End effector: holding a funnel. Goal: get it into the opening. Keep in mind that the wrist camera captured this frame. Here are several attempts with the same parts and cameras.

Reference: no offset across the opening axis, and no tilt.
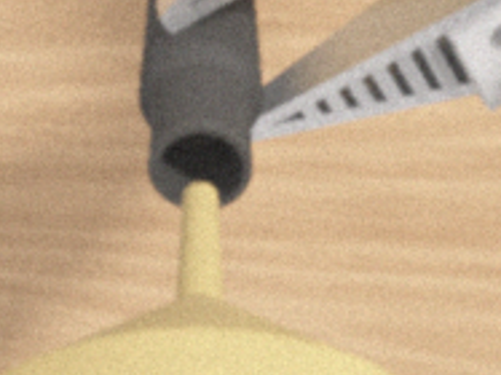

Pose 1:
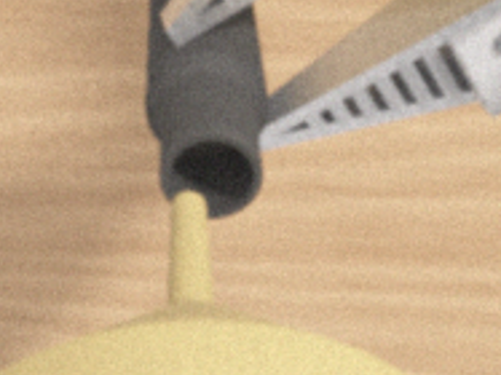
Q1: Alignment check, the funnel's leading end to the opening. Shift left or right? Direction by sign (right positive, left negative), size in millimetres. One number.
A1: 4

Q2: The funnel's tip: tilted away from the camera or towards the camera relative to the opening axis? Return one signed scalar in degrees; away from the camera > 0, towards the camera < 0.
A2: 0

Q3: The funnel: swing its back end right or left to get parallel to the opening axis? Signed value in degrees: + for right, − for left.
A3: 0
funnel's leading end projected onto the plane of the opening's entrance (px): [187, 179]
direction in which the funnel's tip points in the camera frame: [-0.05, -0.61, 0.79]
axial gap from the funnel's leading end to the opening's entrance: 8 mm

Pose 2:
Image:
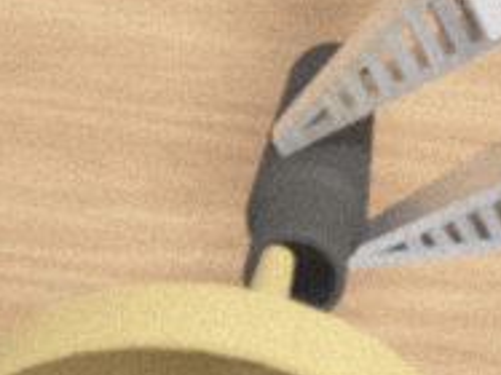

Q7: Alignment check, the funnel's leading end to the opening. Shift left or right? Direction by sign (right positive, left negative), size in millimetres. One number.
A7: 3

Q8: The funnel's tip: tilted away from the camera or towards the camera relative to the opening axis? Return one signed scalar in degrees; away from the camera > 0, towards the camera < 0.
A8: 0

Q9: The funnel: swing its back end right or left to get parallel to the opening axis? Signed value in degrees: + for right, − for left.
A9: 1
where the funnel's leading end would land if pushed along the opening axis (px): [277, 257]
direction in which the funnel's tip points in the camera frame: [0.15, -0.47, 0.87]
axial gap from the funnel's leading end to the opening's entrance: 1 mm

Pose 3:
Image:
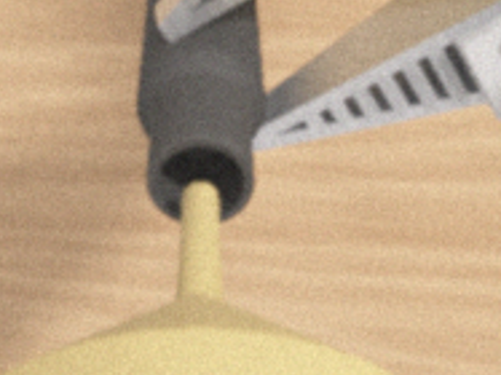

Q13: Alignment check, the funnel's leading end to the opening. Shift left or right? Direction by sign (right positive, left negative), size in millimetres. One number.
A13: 0

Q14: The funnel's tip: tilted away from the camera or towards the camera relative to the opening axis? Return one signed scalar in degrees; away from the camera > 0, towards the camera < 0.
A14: 0

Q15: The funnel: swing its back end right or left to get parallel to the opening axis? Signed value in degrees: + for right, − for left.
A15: 0
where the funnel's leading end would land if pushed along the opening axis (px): [200, 192]
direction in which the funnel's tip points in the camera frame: [-0.02, -0.63, 0.77]
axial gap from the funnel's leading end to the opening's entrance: 1 mm

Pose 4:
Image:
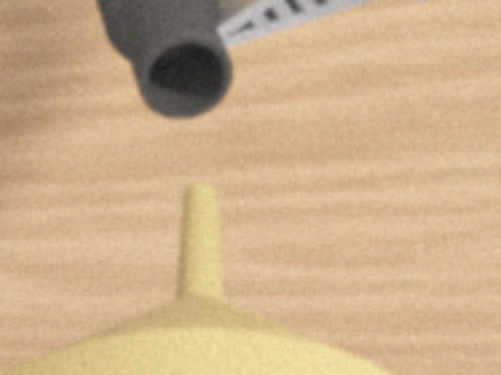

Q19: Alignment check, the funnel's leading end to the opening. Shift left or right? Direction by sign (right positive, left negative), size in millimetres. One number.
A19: 5

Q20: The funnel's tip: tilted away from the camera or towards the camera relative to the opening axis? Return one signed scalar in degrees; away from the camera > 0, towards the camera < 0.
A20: 6

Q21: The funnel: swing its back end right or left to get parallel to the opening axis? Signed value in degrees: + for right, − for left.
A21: 11
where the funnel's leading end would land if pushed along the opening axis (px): [166, 101]
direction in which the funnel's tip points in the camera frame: [-0.02, -0.63, 0.77]
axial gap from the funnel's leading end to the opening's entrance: 28 mm

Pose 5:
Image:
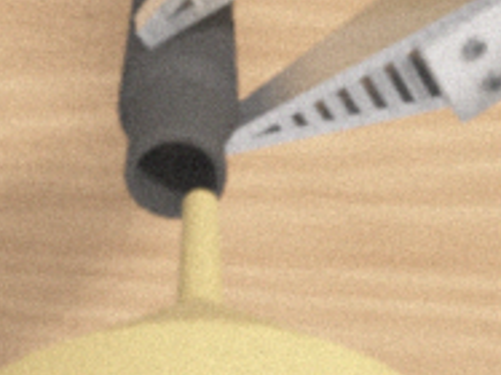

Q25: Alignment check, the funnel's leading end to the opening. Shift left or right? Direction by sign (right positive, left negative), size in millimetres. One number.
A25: -4

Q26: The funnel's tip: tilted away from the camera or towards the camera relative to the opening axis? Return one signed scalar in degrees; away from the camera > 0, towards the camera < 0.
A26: -1

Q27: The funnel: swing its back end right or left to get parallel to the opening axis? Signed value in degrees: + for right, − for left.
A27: 0
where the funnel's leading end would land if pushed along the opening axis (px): [200, 171]
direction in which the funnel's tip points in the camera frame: [-0.02, -0.61, 0.79]
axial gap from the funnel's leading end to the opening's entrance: 10 mm

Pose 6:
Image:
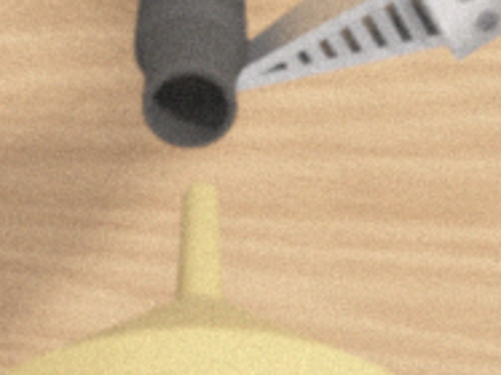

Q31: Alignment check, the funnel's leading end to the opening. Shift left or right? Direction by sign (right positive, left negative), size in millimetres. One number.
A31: -2

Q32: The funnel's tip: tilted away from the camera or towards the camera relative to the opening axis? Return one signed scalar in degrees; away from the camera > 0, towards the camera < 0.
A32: 0

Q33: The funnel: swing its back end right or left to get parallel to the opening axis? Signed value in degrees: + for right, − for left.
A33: 0
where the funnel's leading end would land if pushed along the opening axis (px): [200, 106]
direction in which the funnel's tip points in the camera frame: [-0.02, -0.63, 0.77]
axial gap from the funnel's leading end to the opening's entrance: 28 mm

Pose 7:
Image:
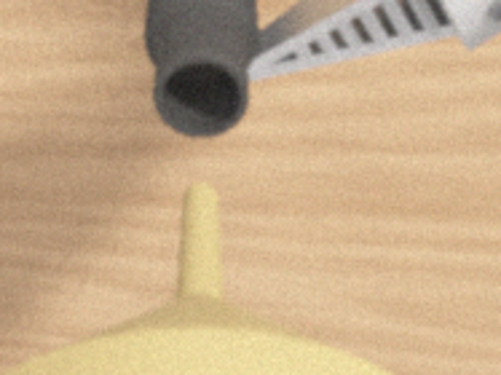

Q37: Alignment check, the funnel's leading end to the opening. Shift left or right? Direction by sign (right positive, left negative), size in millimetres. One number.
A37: 0

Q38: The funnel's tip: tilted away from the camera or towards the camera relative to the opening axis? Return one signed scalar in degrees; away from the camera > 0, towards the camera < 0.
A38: 0

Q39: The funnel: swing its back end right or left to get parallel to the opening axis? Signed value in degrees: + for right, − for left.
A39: 0
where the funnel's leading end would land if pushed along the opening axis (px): [201, 104]
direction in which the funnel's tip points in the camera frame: [-0.02, -0.63, 0.77]
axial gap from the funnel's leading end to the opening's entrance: 29 mm
